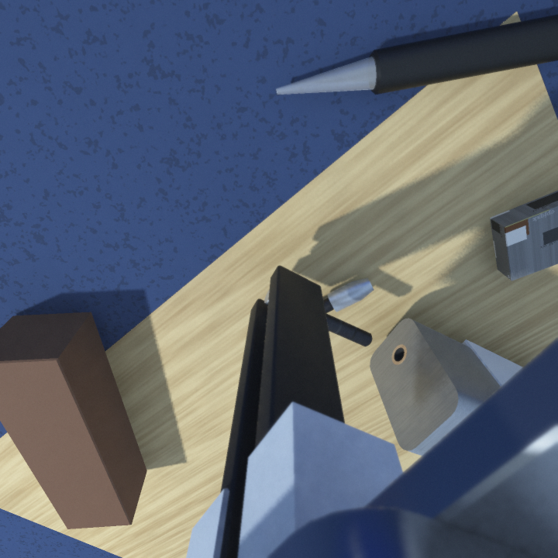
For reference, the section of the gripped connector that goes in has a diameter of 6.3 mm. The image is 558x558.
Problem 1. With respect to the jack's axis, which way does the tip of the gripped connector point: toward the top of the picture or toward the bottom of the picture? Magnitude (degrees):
0.2° down
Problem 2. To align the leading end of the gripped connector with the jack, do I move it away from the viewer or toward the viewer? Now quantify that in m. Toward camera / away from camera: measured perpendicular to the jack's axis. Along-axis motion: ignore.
0.0009 m away
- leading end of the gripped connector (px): x=369, y=340
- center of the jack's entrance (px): x=399, y=354
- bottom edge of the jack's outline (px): x=396, y=361
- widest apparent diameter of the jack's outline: 15 px
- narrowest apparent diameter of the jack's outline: 9 px
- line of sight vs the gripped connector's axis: 57.5°
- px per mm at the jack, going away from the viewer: 1.4
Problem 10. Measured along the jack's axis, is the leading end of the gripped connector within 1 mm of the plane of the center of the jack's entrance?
no
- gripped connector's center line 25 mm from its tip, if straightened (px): x=320, y=319
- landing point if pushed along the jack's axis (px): x=400, y=354
